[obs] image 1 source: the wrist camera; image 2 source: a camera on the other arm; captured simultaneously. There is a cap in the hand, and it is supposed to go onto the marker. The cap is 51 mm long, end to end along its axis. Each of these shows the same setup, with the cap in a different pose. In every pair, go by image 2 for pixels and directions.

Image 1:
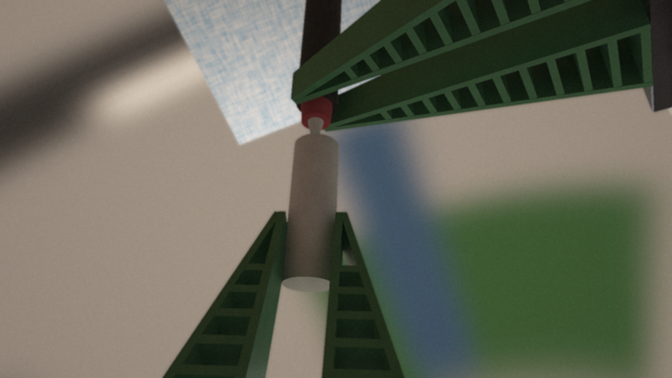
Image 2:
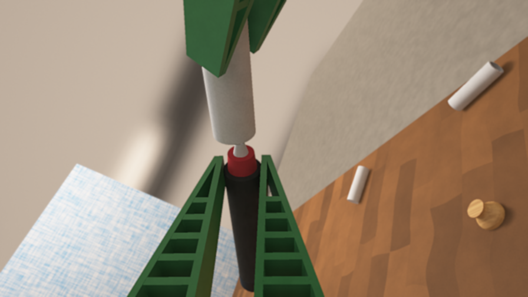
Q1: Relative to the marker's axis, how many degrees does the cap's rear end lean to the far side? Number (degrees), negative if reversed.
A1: 0
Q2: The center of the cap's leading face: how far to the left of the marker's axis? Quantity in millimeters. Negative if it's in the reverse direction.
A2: 1.5
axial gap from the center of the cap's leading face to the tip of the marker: 4.7 mm

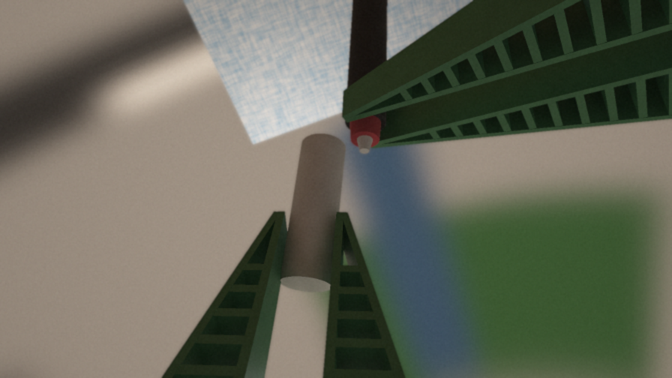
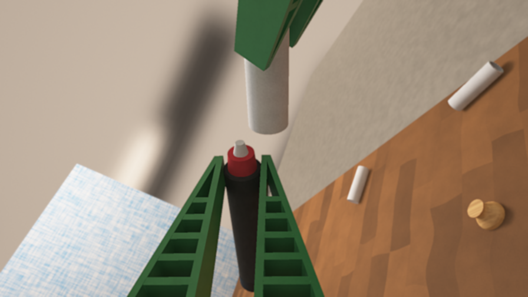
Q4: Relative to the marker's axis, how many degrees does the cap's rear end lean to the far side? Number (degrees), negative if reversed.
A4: 2
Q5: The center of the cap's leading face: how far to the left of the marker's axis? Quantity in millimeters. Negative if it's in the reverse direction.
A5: -11.8
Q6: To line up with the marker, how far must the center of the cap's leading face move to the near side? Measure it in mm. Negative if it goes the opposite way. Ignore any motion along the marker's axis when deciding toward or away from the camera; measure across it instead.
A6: 9.5
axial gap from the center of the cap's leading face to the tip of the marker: 1.0 mm

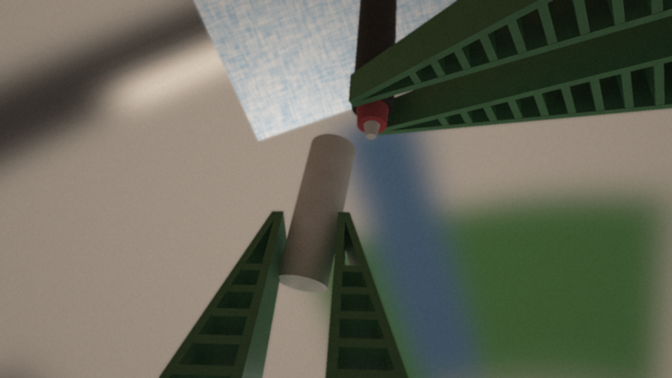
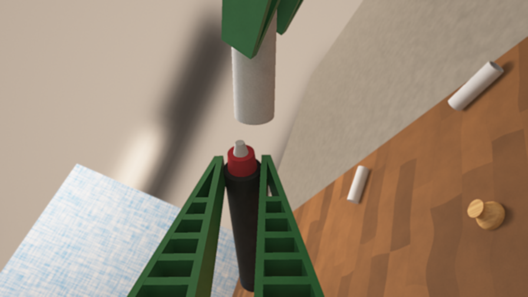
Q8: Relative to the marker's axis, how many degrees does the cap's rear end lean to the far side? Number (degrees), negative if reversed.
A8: 5
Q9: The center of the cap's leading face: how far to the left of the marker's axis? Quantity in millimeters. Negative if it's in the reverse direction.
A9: -6.7
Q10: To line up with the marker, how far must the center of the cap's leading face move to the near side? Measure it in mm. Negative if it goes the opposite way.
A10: 11.5
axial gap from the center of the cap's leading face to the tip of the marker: 4.1 mm

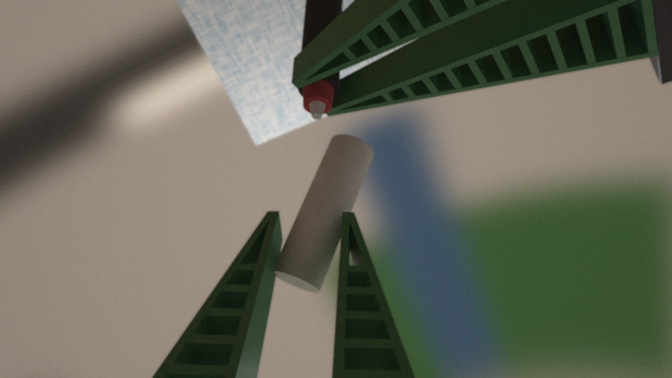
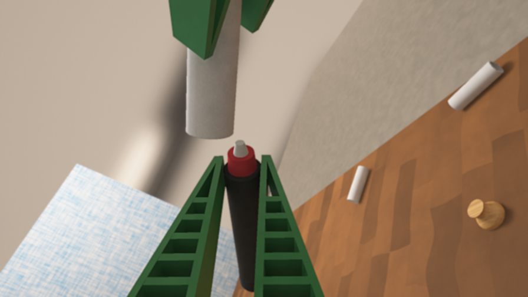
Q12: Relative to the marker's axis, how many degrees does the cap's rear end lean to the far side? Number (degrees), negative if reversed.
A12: 17
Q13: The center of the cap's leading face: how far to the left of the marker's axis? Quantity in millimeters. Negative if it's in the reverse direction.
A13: 10.0
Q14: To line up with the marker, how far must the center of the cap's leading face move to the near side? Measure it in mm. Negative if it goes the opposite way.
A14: -8.6
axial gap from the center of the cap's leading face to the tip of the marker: 12.4 mm

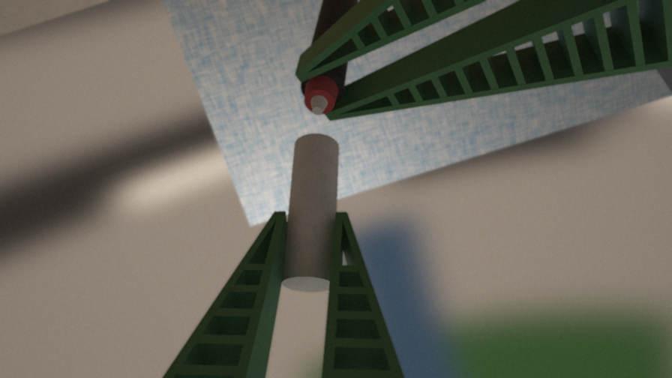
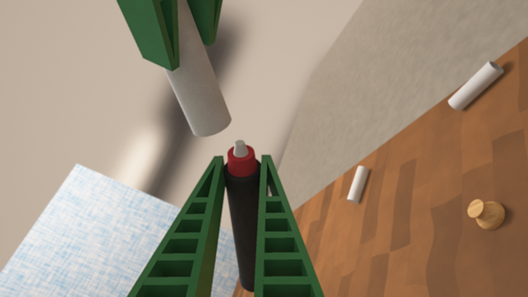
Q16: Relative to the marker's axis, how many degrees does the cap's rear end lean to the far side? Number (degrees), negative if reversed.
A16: 6
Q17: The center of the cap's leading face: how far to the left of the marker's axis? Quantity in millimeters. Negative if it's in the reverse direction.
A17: 9.5
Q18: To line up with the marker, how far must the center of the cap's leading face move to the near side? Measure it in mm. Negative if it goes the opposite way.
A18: 8.7
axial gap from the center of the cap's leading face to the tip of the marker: 3.5 mm
